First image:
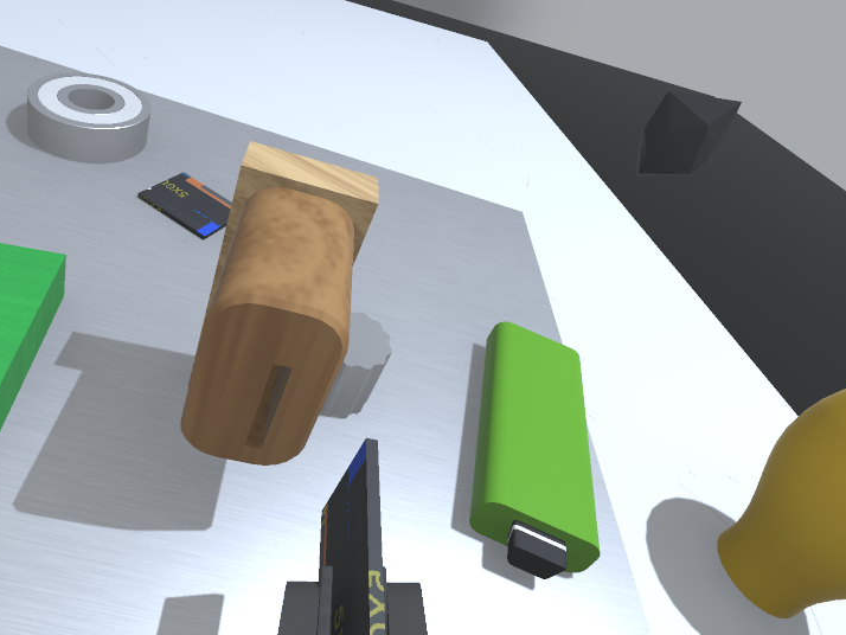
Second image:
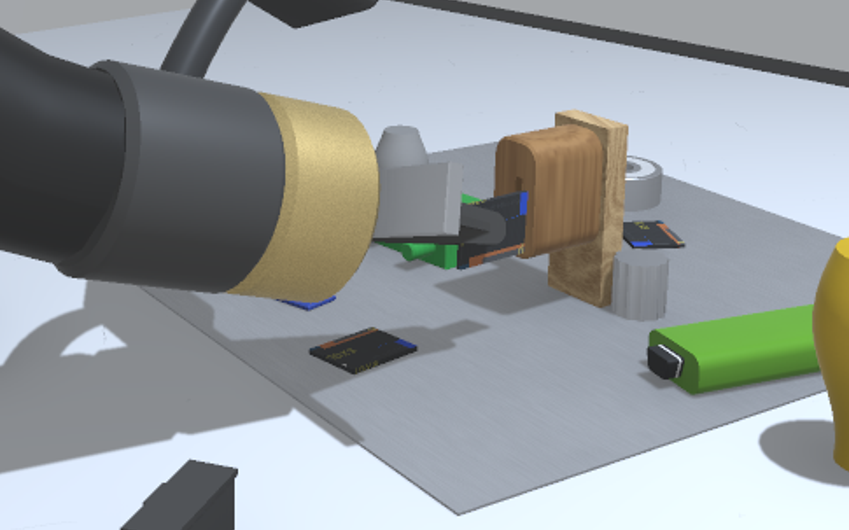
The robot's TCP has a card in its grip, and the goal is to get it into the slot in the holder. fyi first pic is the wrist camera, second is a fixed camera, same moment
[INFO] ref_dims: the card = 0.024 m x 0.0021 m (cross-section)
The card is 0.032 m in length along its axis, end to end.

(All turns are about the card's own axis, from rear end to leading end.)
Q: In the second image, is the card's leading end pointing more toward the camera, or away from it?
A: Away

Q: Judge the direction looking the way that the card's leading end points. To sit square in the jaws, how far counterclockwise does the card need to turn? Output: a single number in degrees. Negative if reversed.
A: 19

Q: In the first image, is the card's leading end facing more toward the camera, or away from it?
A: Away
